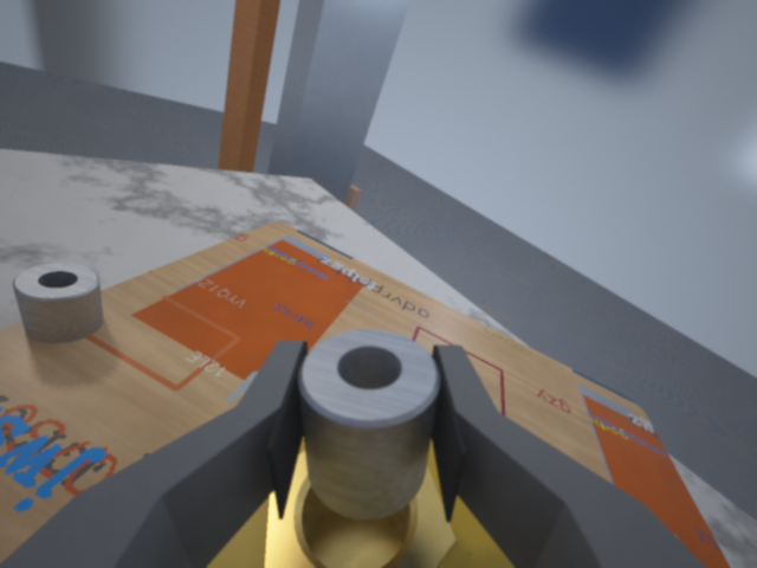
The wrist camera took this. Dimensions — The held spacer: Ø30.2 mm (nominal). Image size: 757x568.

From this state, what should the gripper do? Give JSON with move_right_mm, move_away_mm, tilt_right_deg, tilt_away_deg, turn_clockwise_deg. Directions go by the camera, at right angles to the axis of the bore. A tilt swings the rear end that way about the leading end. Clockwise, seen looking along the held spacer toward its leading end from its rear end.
{"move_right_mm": -2.5, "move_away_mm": 0.8, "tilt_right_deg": 0, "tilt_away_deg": 0, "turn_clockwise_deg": 0}
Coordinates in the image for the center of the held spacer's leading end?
(367, 454)
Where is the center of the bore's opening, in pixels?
(356, 503)
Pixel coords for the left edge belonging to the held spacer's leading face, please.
(307, 454)
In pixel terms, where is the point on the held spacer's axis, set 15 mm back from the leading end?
(368, 412)
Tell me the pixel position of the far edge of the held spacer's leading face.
(367, 408)
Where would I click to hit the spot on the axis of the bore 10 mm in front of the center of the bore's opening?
(356, 481)
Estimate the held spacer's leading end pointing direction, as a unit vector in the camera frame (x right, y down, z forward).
[-0.04, 0.90, 0.44]
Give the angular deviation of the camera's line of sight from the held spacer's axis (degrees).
36.0
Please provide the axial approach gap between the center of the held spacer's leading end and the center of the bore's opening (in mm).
22
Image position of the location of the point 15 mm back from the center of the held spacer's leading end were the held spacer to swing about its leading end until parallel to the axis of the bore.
(368, 412)
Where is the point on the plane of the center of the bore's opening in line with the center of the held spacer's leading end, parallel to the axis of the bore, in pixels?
(365, 506)
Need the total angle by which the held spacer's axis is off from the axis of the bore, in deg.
0.0
